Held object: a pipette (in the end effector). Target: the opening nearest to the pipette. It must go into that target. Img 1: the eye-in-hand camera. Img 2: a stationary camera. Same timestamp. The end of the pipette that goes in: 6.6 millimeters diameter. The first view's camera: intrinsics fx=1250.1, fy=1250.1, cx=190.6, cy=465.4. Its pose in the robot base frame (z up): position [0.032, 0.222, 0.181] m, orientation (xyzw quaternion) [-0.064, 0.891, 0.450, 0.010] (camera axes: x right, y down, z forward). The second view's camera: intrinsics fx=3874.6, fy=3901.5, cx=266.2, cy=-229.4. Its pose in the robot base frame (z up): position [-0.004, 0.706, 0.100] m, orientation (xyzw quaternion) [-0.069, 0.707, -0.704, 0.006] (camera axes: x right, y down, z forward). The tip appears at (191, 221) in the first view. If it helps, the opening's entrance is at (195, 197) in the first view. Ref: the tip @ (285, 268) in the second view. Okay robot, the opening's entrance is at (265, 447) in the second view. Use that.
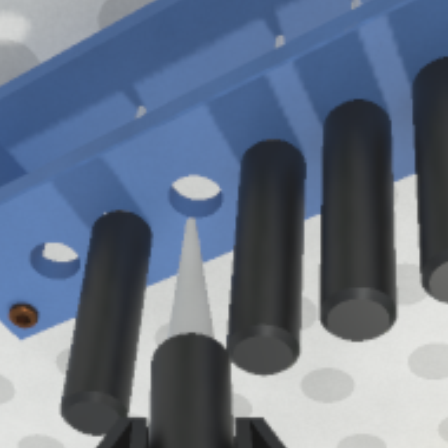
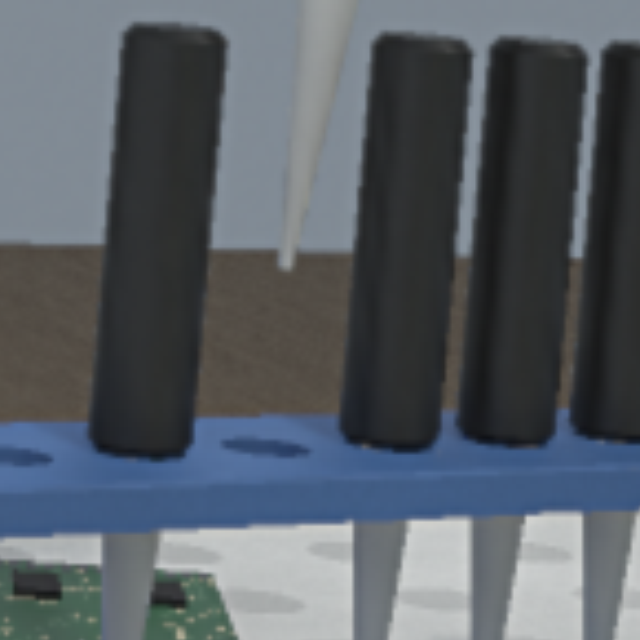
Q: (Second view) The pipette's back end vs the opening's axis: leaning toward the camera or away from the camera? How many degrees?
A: away, 9.6°

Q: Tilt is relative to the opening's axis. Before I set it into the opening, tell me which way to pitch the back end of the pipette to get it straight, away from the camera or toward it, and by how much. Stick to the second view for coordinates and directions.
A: Toward the camera by 9.6°

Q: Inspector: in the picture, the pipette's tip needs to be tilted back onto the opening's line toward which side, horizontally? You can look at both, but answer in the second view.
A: Right

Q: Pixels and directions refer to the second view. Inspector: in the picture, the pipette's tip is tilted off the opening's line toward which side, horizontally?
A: Left

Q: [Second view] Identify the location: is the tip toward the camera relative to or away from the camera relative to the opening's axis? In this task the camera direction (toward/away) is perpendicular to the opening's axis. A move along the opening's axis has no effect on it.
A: away

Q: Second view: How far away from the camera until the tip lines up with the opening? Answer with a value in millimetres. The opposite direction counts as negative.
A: -9.0
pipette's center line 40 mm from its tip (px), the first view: (191, 411)
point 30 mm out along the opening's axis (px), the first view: (179, 342)
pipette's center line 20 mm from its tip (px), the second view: (318, 58)
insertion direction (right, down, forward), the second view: [-0.09, 1.00, 0.01]
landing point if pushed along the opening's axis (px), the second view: (270, 430)
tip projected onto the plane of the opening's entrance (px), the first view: (198, 150)

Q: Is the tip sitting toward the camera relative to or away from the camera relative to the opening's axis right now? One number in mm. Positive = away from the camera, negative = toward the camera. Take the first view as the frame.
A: -9.0

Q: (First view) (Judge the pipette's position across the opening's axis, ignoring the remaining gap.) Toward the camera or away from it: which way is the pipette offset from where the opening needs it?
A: Toward
